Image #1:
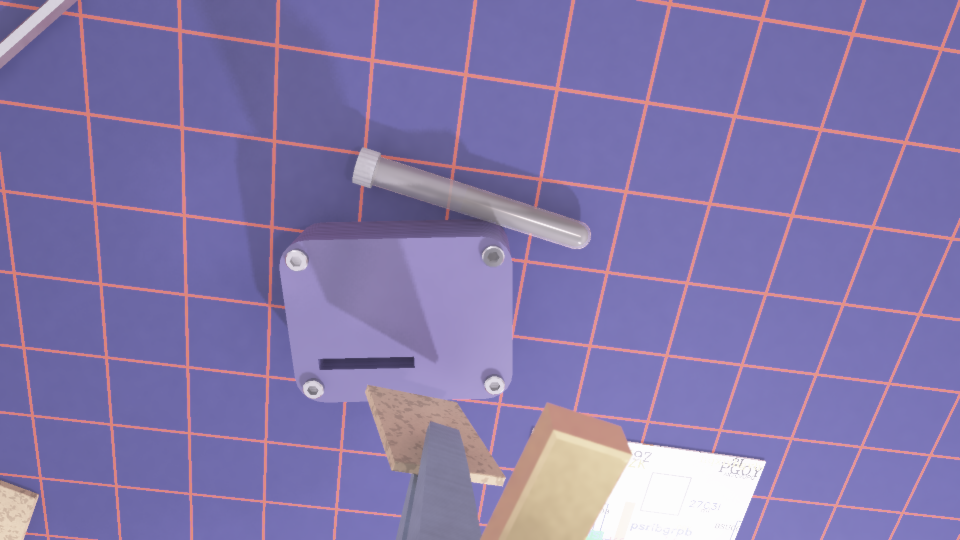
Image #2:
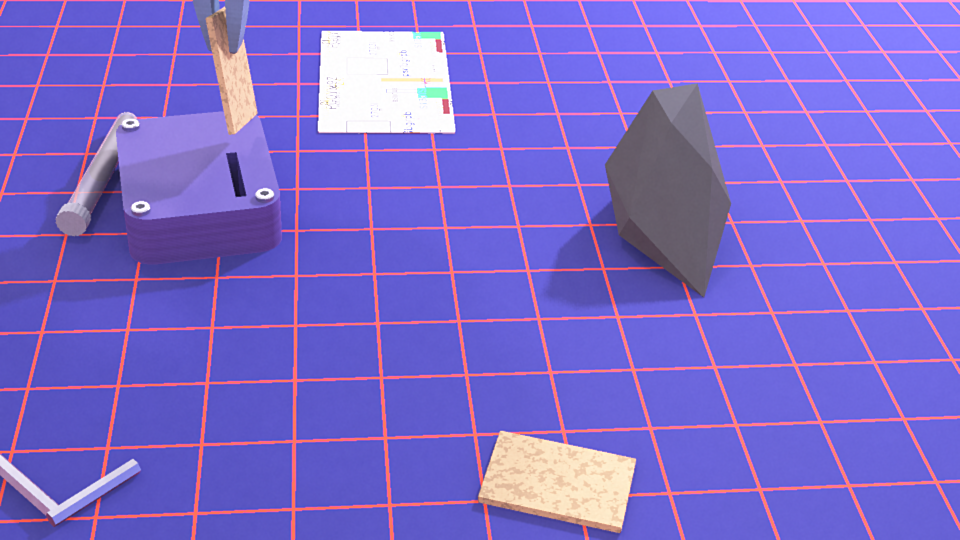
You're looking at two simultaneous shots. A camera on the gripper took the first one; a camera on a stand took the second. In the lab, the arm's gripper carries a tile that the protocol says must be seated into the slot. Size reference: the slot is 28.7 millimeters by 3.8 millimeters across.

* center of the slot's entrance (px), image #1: (366, 363)
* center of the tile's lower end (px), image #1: (412, 397)
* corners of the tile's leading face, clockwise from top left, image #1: (367, 384), (456, 401), (453, 408), (364, 392)
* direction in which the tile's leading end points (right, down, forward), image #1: [-0.32, -0.23, 0.92]
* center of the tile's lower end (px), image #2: (243, 124)
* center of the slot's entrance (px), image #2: (236, 174)
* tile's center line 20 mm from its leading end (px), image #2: (232, 68)
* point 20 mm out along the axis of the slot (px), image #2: (232, 124)
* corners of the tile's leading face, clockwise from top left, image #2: (228, 135), (251, 114), (257, 113), (235, 134)
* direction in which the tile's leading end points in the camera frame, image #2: [0.12, 0.93, 0.35]
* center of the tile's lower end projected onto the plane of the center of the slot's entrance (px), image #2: (245, 151)
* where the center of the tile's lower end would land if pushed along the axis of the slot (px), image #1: (415, 376)
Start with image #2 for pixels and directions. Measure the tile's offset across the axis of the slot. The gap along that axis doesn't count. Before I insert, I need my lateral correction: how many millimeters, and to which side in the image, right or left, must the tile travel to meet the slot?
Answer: 3.8 mm, left
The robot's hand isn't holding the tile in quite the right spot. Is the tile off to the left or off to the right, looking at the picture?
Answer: It's off to the right.
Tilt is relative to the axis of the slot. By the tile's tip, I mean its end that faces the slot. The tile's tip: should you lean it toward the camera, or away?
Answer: away
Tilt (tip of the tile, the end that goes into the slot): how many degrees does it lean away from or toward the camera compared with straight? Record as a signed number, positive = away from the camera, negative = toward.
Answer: -18°
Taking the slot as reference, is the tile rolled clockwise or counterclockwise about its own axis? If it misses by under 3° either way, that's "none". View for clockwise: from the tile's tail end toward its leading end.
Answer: clockwise
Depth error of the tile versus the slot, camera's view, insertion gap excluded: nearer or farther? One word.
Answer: farther
